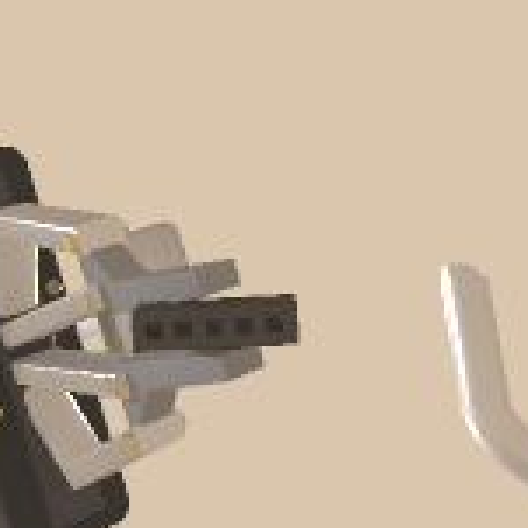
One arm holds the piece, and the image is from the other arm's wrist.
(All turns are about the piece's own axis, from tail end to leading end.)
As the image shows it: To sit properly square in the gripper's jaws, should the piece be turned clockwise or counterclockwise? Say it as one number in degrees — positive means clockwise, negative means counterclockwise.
-13
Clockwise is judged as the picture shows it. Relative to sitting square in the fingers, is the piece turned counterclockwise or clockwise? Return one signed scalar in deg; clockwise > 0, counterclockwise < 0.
13
